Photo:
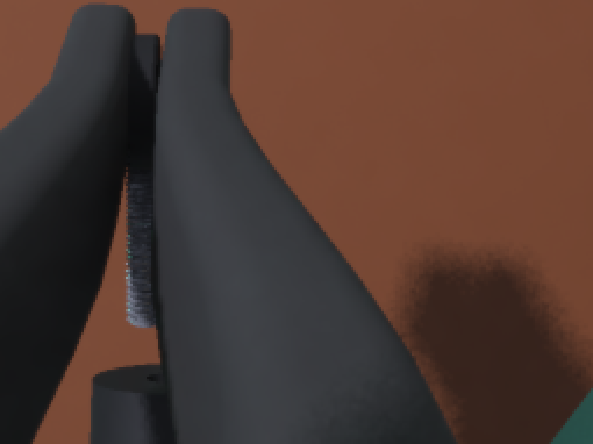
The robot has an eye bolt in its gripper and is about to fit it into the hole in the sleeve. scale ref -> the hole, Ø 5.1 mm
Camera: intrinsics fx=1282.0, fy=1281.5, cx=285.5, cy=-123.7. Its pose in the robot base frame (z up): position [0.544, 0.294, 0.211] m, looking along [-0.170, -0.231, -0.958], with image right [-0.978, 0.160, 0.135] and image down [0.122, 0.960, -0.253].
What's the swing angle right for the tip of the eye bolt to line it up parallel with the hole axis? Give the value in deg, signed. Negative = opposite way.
-2
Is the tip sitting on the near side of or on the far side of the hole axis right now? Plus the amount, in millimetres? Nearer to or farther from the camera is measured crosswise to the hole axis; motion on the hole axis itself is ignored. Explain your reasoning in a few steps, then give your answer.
Tip at (147, 319), hole at (173, 377)
Gap along the axis ≈ 5.5 mm
Pushed straight in, it lands at (146, 381)
Its miss has a component of 3.2 px to the near side
Scale that way ≈ 2.05 px/mm
Offset = 3.2 / 2.05 = 1.6 mm
Final answer: near side, 1.6 mm
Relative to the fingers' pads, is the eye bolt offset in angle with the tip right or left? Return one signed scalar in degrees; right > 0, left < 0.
3
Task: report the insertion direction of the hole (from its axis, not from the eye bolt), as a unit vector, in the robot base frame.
[0.16, 0.99, -0.06]
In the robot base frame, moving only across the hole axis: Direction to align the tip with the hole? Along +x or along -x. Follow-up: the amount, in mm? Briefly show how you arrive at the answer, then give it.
Move right ≈ 2.5 mm, along [-0.99, 0.16, 0.04]
Move to the far side ≈ 1.6 mm, along [-0.05, -0.06, -1.00]
x: 2.5 × -0.99 + 1.6 × -0.05 = -2.6 mm
Final answer: -x, 2.6 mm
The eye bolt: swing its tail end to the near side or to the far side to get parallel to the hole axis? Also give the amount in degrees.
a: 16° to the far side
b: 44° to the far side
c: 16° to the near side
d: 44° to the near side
a
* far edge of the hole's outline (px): (173, 372)
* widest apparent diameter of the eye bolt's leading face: 43 px
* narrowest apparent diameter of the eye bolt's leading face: 18 px
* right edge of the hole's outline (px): (201, 377)
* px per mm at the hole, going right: 10.7
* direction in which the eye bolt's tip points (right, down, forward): [0.00, 1.00, 0.08]
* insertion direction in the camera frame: [-0.01, 0.98, -0.19]
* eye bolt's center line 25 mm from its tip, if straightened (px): (154, 50)
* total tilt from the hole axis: 16°
